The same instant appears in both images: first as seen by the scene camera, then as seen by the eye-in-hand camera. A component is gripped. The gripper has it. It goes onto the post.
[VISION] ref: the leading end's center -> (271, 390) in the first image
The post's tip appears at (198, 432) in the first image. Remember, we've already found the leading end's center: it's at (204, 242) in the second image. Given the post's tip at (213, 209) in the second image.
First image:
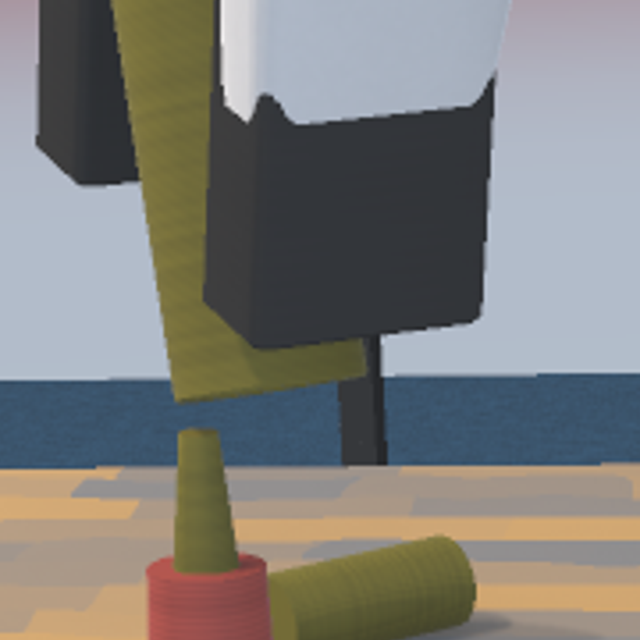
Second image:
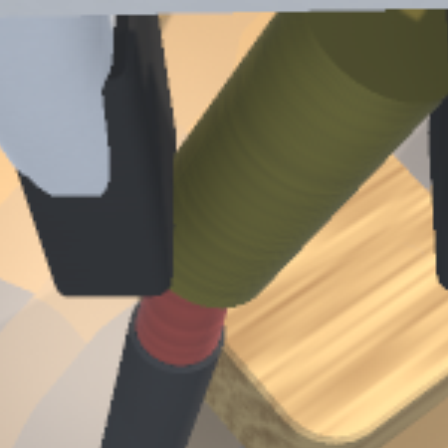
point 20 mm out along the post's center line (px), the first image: (182, 165)
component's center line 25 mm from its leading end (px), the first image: (218, 60)
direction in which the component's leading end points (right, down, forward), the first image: [0.15, 0.97, -0.18]
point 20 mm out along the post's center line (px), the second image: (249, 86)
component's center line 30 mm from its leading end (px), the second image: (353, 62)
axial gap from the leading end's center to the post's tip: 2.6 mm
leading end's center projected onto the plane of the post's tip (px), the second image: (200, 256)
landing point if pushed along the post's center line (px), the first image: (273, 425)
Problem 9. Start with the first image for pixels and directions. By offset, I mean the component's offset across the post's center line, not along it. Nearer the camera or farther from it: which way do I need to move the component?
Nearer the camera.
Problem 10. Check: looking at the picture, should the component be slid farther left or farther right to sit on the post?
Farther left
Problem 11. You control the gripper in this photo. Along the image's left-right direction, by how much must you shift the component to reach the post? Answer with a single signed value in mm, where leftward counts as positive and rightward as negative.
+5.6 mm
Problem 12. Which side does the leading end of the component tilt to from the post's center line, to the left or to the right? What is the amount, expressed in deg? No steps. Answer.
right, 6°
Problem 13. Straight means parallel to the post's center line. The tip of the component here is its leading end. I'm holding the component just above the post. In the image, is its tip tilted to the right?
Yes
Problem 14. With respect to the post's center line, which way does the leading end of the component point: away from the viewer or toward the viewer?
toward
